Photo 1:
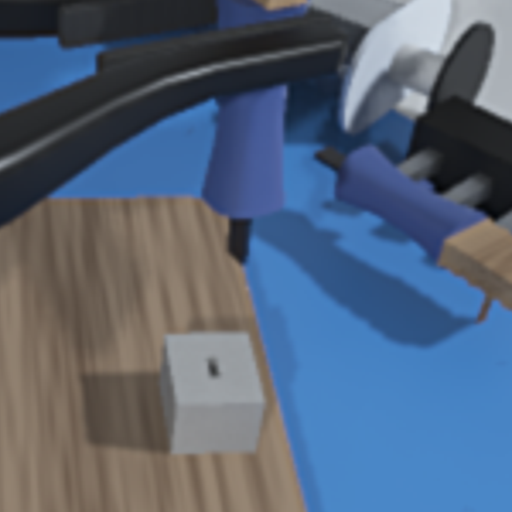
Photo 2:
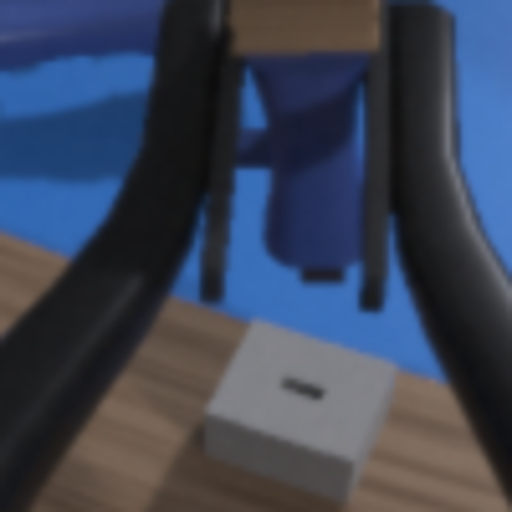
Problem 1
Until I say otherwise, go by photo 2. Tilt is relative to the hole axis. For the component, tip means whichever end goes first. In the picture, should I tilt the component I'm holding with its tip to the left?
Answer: Yes
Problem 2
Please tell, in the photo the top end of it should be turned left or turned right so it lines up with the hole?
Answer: right
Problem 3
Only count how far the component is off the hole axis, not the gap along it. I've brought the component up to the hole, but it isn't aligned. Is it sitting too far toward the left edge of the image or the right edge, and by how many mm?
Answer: The right edge, 1.2 mm
